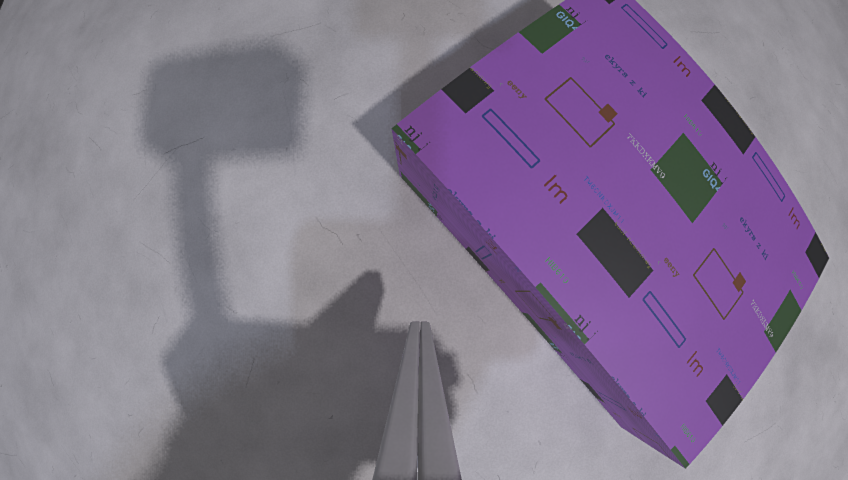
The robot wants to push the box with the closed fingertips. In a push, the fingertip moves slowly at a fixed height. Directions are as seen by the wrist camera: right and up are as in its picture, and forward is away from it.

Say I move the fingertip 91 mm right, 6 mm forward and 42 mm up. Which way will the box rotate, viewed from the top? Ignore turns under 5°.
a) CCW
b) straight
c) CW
b

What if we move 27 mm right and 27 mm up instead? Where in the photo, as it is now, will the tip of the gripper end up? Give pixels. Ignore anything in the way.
[508, 239]

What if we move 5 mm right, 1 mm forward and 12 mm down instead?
[436, 365]

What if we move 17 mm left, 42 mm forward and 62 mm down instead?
[382, 443]
